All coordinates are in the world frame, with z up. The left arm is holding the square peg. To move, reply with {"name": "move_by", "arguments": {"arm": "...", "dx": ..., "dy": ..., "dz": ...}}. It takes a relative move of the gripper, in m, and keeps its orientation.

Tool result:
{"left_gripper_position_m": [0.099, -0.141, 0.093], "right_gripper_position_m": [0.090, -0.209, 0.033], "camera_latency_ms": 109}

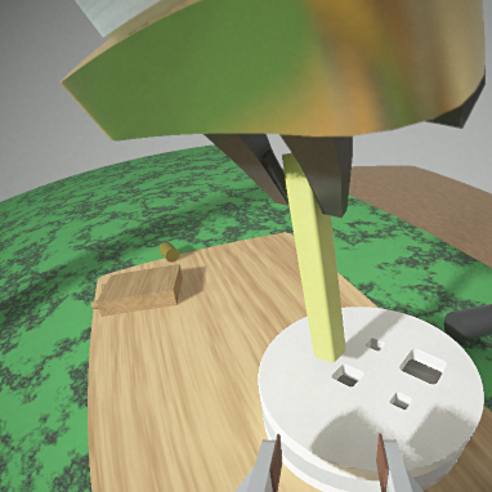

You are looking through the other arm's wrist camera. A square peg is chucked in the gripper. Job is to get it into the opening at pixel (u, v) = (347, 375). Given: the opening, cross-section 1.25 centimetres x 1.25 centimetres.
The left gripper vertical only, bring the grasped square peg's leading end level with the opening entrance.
{"name": "move_by", "arguments": {"arm": "left", "dx": 0.000, "dy": 0.000, "dz": -0.008}}
